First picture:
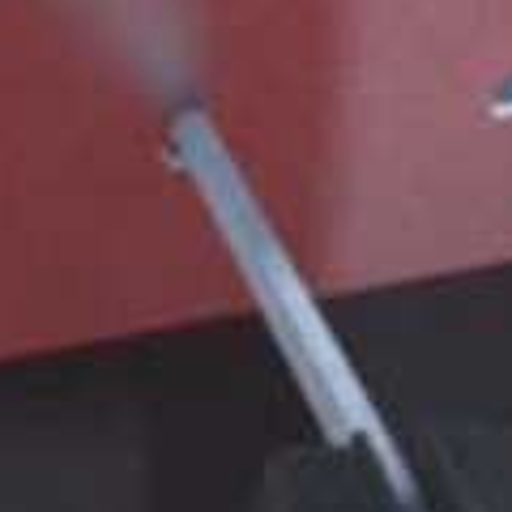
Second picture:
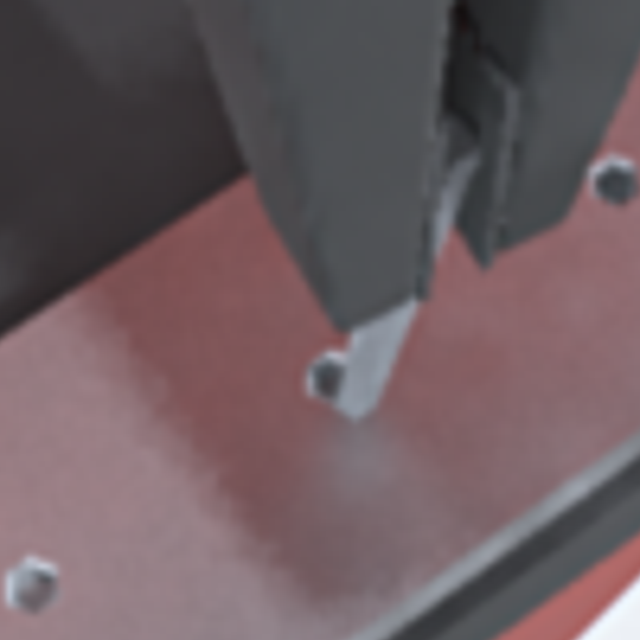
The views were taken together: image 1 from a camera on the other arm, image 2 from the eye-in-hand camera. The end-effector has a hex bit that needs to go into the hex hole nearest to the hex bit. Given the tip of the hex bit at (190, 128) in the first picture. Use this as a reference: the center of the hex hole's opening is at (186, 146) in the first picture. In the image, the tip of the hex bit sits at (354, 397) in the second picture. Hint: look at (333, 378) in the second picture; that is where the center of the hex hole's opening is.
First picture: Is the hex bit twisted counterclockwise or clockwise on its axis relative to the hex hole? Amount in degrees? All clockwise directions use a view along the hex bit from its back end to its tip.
Hard to tell from this view: probably between 27° clockwise and 2° counterclockwise. A closer look or another angle would help.
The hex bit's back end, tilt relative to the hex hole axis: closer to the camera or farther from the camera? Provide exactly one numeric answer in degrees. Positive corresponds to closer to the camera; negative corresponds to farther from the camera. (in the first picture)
+7
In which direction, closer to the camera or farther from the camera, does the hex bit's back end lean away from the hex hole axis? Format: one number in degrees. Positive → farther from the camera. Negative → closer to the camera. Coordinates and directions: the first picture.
-7
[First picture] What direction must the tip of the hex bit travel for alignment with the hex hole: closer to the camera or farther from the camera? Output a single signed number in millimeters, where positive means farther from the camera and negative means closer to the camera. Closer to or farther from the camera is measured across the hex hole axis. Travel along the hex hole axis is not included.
+2.4
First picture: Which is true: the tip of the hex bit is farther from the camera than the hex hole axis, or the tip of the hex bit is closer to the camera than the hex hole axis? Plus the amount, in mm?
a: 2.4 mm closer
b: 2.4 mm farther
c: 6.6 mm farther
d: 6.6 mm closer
a
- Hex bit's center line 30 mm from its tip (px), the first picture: (317, 363)
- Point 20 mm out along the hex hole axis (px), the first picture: (262, 322)
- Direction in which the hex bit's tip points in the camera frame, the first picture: [-0.30, -0.28, 0.91]
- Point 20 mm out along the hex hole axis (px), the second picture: (331, 274)
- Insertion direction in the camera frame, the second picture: [0.02, 0.35, 0.93]
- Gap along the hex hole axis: 1.4 mm
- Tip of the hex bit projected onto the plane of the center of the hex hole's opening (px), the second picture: (354, 404)
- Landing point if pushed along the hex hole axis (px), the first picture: (185, 117)
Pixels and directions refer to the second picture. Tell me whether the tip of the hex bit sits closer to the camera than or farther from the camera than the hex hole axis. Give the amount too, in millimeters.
Closer, 2.0 mm
